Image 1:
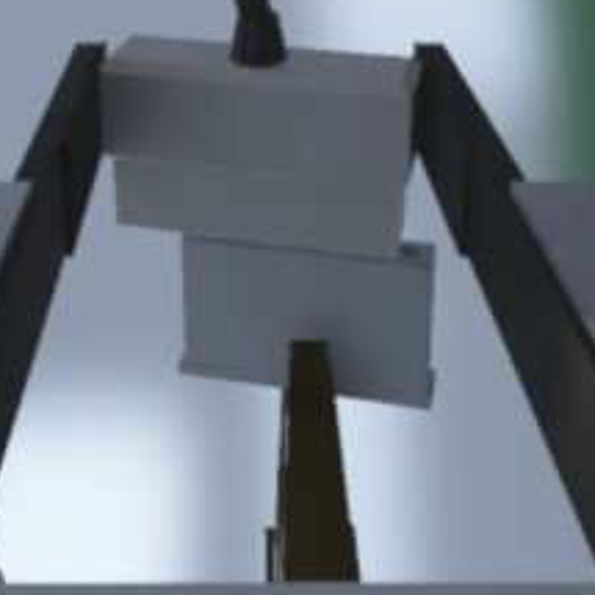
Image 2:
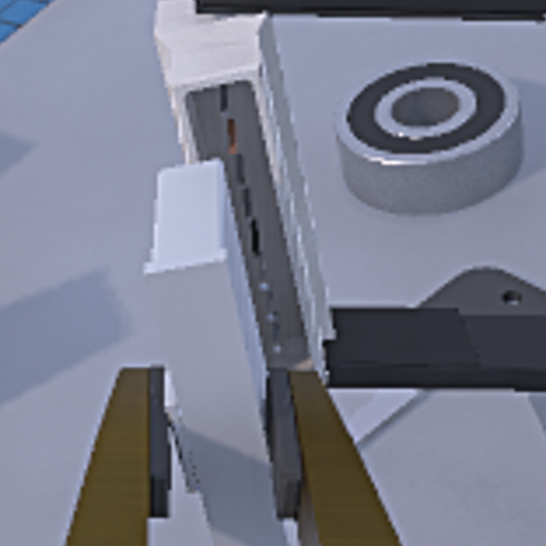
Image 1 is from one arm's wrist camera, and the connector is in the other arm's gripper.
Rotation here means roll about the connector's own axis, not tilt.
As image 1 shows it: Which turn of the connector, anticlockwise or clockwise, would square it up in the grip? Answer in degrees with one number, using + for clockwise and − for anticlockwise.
-13.6
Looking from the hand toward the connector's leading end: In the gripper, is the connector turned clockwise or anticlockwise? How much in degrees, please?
13.6° anticlockwise
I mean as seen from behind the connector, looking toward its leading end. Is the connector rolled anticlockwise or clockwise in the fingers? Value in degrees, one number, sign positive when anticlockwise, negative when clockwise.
13.6
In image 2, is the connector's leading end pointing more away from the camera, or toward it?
away
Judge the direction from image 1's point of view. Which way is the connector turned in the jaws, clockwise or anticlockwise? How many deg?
13.6° clockwise
